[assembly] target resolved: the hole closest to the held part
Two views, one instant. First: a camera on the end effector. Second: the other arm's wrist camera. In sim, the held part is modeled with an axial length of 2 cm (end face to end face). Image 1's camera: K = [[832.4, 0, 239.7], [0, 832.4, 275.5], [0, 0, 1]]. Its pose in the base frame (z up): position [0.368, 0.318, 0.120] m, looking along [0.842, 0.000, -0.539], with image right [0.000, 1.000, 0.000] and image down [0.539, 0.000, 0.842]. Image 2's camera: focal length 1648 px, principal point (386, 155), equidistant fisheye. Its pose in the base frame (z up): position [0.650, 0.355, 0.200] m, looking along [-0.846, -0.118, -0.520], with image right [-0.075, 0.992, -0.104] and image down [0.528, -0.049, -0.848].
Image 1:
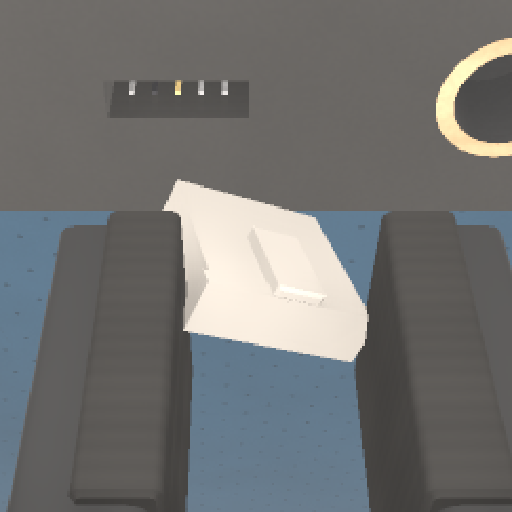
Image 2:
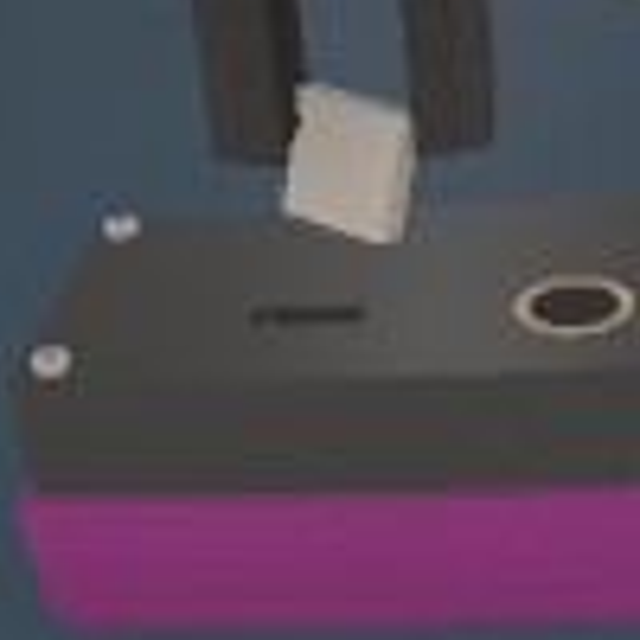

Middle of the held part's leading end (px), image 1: (238, 217)
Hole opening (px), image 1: (177, 100)
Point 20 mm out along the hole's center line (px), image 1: (168, 210)
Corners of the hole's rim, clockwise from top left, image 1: (102, 81), (249, 81), (249, 118), (108, 118)
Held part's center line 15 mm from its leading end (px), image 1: (272, 296)
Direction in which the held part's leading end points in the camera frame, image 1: [-0.24, -0.60, 0.77]
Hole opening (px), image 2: (306, 315)
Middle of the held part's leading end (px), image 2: (341, 225)
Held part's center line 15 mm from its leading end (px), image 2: (356, 130)
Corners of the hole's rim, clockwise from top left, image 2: (253, 309), (365, 305), (361, 322), (247, 326)
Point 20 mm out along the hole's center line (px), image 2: (292, 201)
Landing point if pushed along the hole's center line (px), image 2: (352, 325)
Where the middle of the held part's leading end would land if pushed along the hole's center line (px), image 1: (238, 123)
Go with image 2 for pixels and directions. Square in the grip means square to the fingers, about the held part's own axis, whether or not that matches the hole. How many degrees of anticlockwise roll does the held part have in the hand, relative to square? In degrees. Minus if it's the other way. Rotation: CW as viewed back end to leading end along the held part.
-25
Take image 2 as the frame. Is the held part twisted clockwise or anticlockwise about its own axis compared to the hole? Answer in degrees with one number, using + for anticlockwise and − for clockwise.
-26
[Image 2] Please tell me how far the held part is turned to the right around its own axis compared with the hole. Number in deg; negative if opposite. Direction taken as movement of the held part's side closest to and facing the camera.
-26
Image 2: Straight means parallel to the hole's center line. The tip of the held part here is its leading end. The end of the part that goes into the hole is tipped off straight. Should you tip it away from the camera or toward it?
away
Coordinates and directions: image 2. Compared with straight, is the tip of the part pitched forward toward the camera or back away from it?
The tip is pitched forward toward the camera.
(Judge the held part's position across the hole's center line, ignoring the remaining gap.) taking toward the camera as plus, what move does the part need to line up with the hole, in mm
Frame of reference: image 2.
-5.0 mm
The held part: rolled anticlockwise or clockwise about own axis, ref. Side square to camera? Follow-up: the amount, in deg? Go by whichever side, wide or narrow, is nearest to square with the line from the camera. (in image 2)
Clockwise, 30°
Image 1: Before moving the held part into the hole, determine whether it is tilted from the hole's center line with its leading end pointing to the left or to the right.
Left
